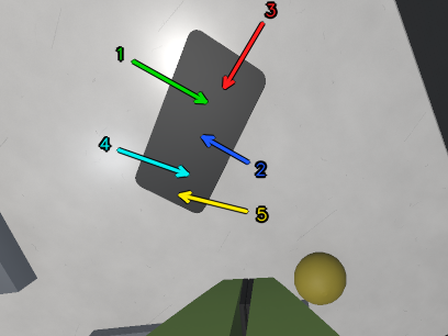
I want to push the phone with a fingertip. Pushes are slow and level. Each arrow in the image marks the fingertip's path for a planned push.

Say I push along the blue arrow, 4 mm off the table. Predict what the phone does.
It slides along with almost no turn.
